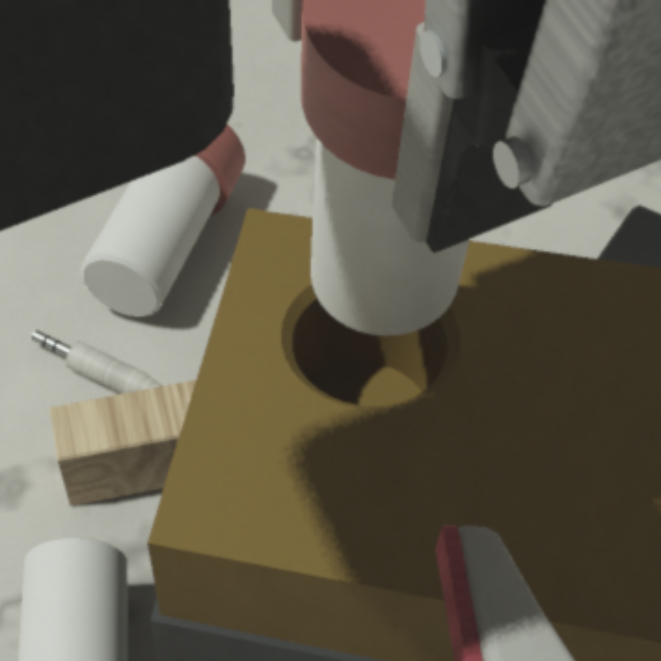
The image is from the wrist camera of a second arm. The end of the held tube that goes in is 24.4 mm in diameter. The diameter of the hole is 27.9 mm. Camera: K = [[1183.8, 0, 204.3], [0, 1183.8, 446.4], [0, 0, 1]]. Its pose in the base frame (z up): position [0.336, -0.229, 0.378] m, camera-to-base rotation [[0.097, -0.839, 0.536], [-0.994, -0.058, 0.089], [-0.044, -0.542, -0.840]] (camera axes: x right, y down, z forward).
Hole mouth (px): [370, 335]
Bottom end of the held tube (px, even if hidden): [384, 275]
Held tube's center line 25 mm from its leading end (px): [397, 181]
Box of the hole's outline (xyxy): [292, 276, 449, 399]
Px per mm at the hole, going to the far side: 4.4
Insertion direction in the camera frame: [0.04, 0.54, 0.84]
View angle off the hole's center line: 38 degrees

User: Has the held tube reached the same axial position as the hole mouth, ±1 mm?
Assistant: No
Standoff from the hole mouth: 17 mm
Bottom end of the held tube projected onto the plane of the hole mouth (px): [376, 338]

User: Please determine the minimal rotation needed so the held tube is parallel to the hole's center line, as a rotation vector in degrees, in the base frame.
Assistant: [0, 8, 0]

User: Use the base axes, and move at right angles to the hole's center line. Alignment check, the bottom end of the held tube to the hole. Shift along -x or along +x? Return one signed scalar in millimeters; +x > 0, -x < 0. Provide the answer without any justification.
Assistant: 0

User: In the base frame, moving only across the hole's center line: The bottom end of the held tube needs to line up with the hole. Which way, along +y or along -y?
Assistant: +y

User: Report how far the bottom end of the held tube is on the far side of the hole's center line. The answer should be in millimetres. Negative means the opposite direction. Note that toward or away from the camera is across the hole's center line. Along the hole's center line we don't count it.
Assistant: 0

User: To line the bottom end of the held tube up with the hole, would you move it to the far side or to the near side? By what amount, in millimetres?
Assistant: 0 mm

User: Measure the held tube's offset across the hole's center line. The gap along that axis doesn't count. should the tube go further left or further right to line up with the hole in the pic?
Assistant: further left

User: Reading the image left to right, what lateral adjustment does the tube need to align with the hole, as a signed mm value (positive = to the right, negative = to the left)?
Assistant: -1 mm

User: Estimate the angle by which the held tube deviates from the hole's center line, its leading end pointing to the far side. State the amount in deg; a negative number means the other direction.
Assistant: 8

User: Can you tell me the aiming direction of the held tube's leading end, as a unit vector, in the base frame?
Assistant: [0.14, 0.00, -0.99]
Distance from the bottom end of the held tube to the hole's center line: 1 mm
